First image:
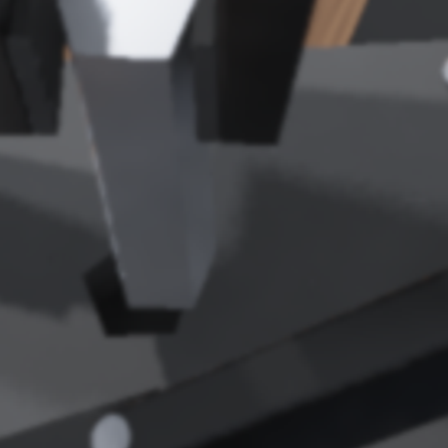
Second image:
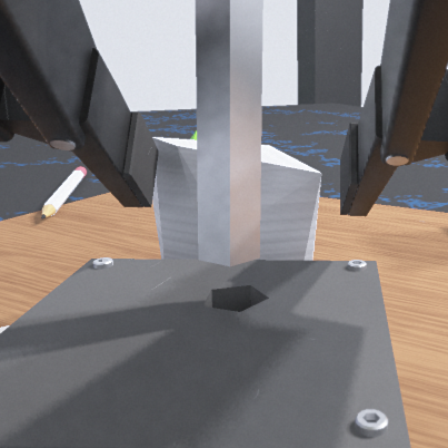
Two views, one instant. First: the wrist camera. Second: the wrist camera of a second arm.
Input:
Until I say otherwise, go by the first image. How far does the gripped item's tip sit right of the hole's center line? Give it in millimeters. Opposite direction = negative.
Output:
+3.8
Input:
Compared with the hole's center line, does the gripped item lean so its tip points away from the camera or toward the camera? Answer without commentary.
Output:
toward
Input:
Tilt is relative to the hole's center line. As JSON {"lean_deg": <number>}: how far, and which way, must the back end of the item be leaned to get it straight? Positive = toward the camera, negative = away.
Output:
{"lean_deg": 2.1}
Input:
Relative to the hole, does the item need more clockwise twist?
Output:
No.
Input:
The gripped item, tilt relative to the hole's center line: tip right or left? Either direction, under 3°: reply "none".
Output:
none
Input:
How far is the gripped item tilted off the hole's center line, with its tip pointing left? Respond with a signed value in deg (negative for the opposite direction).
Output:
-0.1
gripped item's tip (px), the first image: (163, 265)
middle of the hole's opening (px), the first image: (138, 289)
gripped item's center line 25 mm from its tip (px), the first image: (154, 201)
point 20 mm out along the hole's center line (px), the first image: (130, 248)
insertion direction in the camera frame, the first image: [-0.08, 0.36, 0.93]
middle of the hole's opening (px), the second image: (234, 297)
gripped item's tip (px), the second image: (229, 255)
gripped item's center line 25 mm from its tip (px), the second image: (229, 143)
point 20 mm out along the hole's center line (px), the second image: (231, 215)
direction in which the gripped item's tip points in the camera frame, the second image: [-0.04, 0.97, 0.23]
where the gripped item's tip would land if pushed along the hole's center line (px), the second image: (231, 304)
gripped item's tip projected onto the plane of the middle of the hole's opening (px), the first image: (167, 288)
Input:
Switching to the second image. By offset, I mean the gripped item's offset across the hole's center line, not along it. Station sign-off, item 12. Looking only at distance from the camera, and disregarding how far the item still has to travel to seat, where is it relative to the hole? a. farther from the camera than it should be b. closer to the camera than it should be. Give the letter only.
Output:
b
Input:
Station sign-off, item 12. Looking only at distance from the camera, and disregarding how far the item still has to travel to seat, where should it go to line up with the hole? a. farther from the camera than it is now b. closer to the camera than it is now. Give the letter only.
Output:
a
